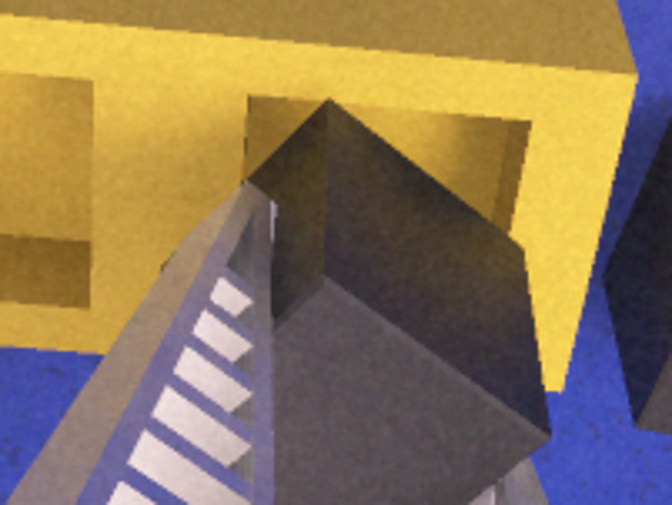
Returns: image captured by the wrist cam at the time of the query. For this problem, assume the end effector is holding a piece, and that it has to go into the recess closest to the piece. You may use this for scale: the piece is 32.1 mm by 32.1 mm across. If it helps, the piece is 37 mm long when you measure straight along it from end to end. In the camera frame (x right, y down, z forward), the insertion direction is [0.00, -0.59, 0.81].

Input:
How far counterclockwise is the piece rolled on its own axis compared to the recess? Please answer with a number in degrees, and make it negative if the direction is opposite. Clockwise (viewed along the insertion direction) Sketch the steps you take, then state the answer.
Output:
Across its leading end, its midline runs from (245, 184) to (431, 319)
Matched to the recess, that would run from (218, 242) to (463, 264)
So it's rolled about 35° clockwise
=> -35
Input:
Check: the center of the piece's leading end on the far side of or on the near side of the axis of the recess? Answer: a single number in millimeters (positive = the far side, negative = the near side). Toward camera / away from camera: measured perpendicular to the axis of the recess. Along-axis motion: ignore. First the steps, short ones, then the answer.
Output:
Leading end at (341, 253), recess at (374, 225)
Gap along the axis ≈ 2.1 mm
Pushed straight in, it lands at (341, 244)
Its miss has a component of 18.3 px to the far side
Scale that way ≈ 6.57 px/mm
Offset = 18.3 / 6.57 = 2.8 mm
=> 2.8
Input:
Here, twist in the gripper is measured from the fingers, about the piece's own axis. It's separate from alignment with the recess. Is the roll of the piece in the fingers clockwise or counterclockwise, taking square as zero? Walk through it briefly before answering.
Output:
Across its leading end, its midline runs from (245, 184) to (431, 319)
Square in the fingers, that would run from (249, 180) to (427, 322)
So it's rolled about 3° counterclockwise
=> Counterclockwise
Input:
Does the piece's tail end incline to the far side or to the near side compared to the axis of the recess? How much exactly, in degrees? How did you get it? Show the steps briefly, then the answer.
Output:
If it were straight, the piece would be seen about 35° from end-on
It's seen about 35° from end-on
Its tail end leans 35 - 35 = 0°
=> 0°
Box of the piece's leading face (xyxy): [168, 100, 516, 388]
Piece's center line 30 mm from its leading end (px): (339, 409)
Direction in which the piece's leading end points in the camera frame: [0.00, -0.58, 0.81]
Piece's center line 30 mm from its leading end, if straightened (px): (340, 410)
